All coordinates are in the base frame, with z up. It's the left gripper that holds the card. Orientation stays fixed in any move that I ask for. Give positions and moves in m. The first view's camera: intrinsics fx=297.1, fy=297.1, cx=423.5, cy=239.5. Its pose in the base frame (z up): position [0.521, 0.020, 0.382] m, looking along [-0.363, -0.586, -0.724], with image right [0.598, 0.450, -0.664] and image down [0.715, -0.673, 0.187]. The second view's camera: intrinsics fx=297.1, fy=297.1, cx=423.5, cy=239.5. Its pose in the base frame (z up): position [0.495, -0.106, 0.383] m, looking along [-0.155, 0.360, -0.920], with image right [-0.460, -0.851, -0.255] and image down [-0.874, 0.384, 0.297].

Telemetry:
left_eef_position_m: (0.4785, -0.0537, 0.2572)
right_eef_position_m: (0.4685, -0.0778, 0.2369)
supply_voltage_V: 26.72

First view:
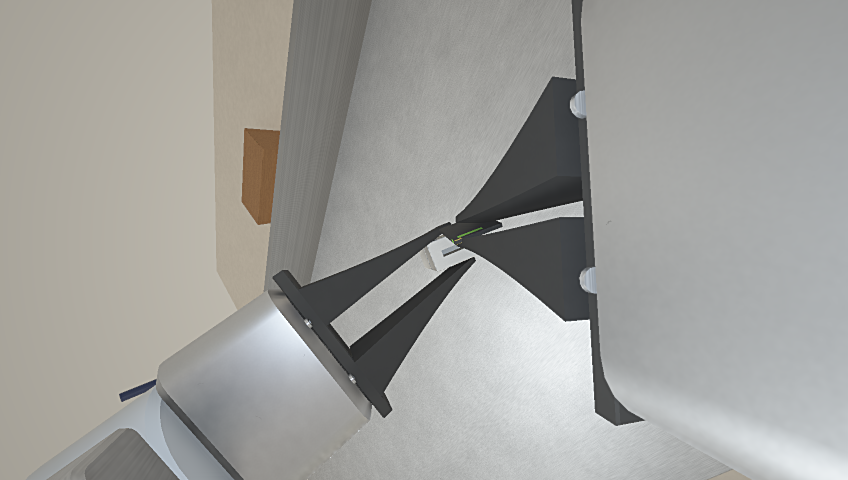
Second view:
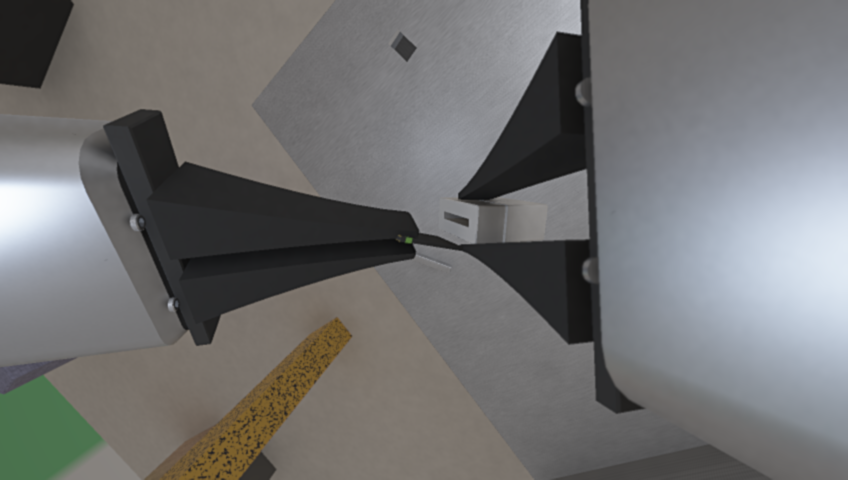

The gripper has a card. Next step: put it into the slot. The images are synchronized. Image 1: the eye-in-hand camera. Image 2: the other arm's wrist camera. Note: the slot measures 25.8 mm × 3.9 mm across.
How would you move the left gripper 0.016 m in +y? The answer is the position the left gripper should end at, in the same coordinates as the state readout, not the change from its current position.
(0.4785, -0.0377, 0.2572)
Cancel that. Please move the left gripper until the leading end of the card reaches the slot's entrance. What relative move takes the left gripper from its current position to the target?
(0.0097, -0.0083, -0.0001)
